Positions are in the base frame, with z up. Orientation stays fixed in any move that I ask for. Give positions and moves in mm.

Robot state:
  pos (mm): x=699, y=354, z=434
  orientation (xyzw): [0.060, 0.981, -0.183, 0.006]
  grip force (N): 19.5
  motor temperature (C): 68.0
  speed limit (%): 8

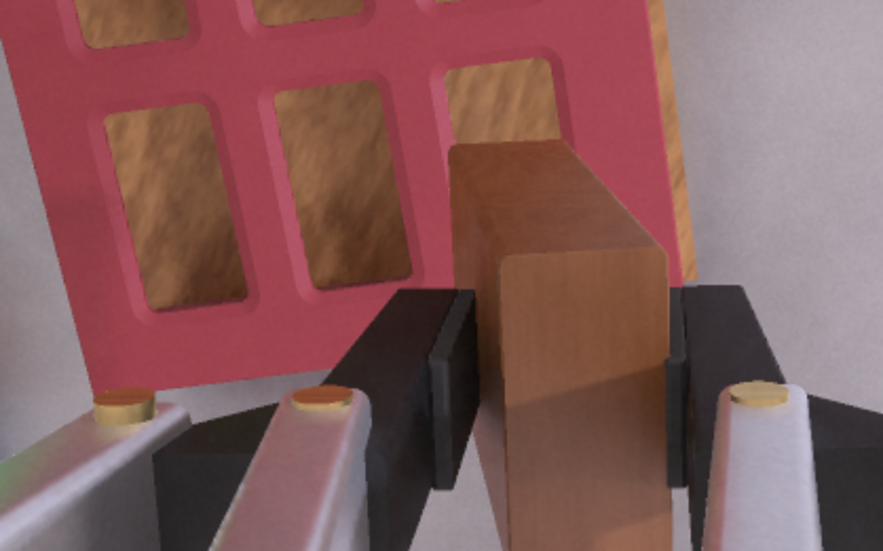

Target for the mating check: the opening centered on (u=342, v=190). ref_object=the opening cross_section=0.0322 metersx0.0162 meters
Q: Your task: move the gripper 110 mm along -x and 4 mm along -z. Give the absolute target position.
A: x=589, y=354, z=430
